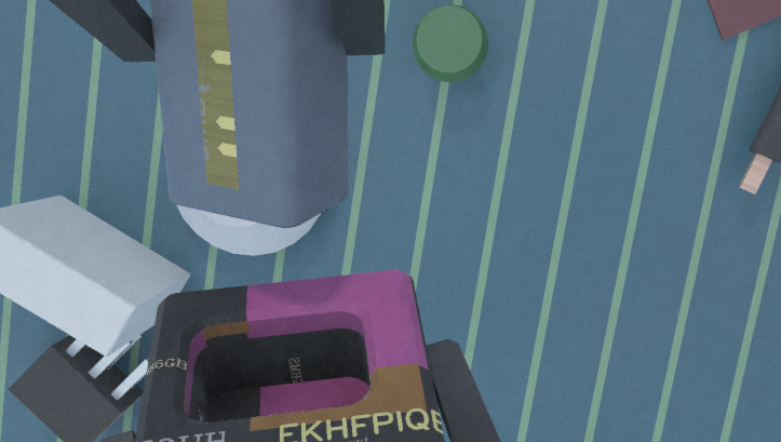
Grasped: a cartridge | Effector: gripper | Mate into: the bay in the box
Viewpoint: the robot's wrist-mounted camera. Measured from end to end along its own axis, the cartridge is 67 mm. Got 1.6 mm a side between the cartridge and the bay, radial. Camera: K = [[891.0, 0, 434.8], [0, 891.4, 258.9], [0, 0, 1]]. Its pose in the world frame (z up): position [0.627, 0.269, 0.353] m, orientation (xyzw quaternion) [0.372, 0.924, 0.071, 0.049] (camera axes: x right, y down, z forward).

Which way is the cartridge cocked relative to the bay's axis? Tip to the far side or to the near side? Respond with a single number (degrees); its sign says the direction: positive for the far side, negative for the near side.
-12

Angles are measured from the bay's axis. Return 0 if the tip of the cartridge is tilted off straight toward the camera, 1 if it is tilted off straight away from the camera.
0

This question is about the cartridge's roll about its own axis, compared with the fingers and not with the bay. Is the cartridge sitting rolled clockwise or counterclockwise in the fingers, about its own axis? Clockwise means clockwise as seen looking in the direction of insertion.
Clockwise

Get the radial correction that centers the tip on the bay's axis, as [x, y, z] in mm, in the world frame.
[3.7, 9.9, 18.7]

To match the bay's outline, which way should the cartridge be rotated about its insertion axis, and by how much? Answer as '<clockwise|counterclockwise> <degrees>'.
counterclockwise 34

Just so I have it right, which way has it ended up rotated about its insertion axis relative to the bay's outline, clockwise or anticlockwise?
Clockwise

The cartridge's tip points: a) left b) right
a

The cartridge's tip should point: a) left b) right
b

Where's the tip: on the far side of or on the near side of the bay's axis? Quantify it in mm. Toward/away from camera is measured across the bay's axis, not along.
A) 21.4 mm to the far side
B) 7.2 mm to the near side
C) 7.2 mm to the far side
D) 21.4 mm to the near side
A

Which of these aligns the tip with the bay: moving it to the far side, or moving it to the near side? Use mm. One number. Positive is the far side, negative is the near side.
-21.4

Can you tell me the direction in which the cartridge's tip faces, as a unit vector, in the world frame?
[0.70, 0.67, -0.25]

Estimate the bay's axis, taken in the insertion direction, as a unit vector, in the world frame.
[0.61, 0.64, -0.46]
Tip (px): (260,199)
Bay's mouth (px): (276,357)
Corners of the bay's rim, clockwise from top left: (190,321), (361,302), (372,396), (178,419)
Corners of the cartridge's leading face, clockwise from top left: (167,202), (235,172), (351,195), (291,230)
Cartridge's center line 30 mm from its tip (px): (250,11)
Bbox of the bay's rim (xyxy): [178, 302, 372, 419]
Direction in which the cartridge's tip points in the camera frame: [-0.03, 0.91, 0.41]
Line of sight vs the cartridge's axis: 70°
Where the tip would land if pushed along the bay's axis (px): (273,274)
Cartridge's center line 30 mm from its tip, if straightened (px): (230,24)
